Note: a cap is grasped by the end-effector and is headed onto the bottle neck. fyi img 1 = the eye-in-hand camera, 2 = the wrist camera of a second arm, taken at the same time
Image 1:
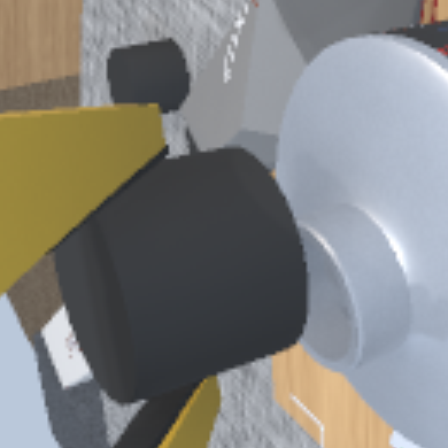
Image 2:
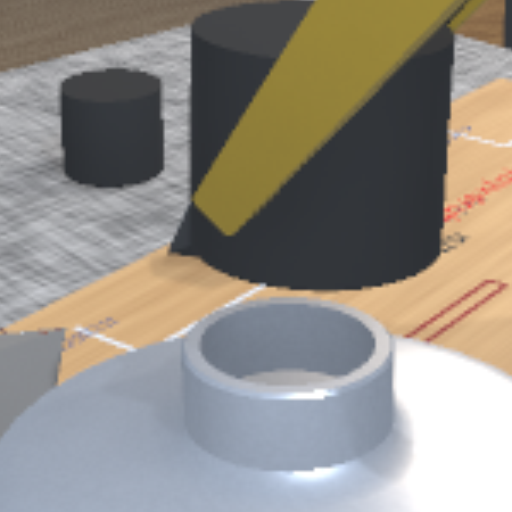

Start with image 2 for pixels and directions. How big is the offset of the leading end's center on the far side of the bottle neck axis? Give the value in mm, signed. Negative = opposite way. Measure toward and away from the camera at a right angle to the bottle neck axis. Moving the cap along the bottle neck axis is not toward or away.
10.0
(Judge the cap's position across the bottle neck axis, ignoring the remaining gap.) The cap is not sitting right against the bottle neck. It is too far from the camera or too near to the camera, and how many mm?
Too far from the camera, by 10.0 mm.
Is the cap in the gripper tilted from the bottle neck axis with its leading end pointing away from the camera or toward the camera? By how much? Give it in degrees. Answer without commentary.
3.2 deg toward
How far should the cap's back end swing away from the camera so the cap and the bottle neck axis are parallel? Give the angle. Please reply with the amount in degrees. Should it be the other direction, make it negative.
-3.2
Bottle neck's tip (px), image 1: (311, 298)
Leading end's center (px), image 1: (252, 249)
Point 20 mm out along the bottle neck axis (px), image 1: (199, 343)
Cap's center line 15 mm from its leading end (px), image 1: (161, 274)
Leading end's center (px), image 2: (315, 243)
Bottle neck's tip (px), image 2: (287, 342)
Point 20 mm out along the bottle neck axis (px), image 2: (285, 182)
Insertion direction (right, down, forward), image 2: [-0.05, 0.94, 0.34]
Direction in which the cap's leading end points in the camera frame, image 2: [-0.08, 0.95, 0.29]
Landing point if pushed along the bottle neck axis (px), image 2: (315, 304)
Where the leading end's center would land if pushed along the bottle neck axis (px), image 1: (298, 233)
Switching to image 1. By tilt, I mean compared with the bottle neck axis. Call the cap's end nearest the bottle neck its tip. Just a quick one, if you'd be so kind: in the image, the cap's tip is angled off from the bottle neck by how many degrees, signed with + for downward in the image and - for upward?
+3.1°
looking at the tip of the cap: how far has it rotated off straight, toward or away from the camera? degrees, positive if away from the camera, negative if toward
+2.0°
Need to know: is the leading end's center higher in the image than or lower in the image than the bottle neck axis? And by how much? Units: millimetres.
9.8 mm higher
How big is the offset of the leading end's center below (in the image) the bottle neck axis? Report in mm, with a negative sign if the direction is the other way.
-9.8
